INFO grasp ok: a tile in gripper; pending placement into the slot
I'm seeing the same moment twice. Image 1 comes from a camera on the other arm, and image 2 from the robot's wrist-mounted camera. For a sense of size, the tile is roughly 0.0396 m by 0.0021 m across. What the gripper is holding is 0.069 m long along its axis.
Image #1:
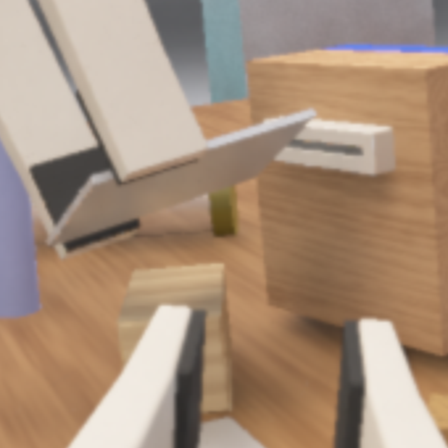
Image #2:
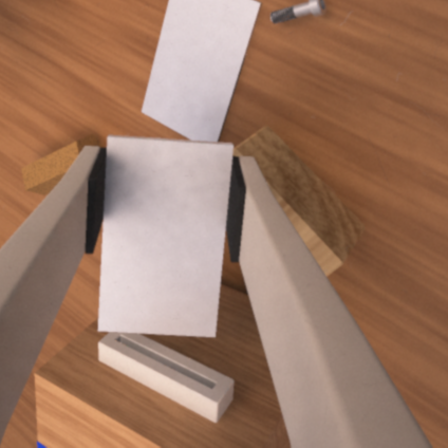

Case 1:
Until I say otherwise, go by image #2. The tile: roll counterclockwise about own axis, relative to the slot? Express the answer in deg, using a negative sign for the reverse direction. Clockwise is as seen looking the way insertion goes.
32.1
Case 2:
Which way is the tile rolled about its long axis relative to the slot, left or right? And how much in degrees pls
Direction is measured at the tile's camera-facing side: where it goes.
right, 32.1°
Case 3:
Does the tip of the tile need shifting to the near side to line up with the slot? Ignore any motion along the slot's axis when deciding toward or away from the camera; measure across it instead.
no
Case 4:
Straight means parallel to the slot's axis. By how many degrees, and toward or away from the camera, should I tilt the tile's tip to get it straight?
4.2 degrees, away from the camera.
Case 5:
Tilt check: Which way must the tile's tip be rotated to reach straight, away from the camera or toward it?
The tip must be rotated 4.2° away from the camera.
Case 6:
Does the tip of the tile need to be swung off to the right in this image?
Yes.
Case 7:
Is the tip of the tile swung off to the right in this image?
No.
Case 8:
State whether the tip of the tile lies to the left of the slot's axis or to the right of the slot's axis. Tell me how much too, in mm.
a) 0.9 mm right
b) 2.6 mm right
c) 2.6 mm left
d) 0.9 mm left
c
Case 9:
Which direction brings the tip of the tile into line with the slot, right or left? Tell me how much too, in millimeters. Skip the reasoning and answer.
right, 2.6 mm
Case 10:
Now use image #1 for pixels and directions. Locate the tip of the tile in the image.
[282, 145]
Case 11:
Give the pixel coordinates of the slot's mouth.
[315, 146]
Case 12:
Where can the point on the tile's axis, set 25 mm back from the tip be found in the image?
[210, 168]
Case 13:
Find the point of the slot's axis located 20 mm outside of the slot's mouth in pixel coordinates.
[260, 158]
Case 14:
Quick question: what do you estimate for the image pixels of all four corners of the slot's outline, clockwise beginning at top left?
[272, 136], [361, 147], [362, 157], [273, 146]
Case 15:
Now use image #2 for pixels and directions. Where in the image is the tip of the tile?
[156, 332]
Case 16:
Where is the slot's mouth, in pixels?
[163, 360]
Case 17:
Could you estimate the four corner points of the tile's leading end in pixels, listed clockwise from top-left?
[98, 327], [214, 333], [215, 337], [97, 331]
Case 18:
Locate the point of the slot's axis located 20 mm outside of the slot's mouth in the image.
[165, 311]
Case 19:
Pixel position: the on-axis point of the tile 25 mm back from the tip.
[161, 265]
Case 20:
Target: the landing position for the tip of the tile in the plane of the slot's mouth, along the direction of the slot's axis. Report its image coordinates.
[156, 363]
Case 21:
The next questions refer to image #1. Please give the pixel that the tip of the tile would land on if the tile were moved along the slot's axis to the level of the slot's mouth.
[317, 137]
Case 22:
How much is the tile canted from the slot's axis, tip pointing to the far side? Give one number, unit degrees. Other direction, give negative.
-0.9
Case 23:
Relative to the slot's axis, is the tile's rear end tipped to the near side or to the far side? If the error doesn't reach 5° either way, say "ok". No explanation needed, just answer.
ok
